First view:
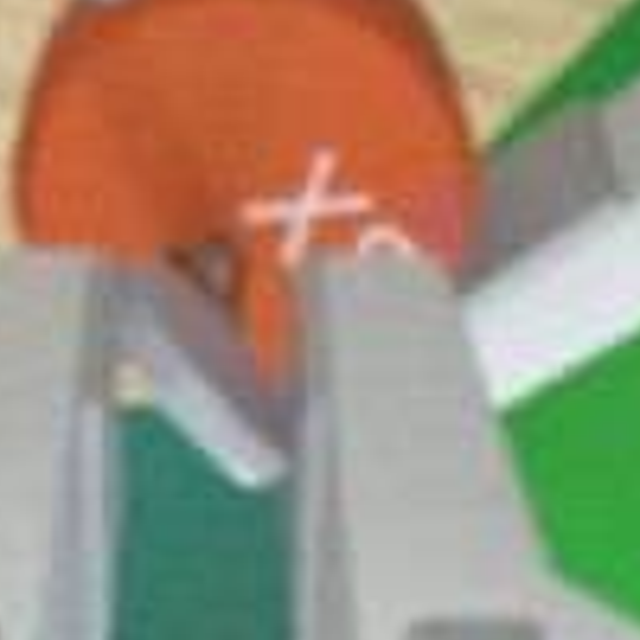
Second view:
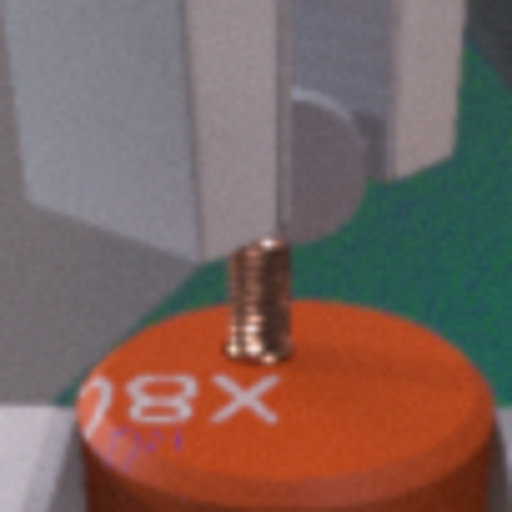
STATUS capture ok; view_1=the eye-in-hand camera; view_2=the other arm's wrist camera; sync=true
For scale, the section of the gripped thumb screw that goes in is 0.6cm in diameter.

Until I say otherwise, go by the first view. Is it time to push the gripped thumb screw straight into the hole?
Yes. It's lined up and straight, so push it straight in.
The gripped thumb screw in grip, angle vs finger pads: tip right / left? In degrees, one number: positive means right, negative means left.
0
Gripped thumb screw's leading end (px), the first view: (207, 266)
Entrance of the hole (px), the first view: (205, 270)
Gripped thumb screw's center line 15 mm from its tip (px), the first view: (206, 352)
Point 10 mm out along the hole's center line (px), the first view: (204, 325)
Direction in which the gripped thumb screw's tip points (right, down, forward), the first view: [-0.02, -0.46, 0.89]
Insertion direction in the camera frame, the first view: [-0.02, -0.45, 0.89]
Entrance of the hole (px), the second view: (258, 348)
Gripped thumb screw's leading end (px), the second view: (260, 348)
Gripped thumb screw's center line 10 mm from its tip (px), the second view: (259, 252)
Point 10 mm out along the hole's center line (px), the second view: (257, 252)
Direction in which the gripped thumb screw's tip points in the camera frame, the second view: [0.00, 0.86, 0.50]
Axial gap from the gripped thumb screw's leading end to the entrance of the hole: 0.2 mm
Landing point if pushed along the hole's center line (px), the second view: (260, 350)
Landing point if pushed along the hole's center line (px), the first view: (207, 266)
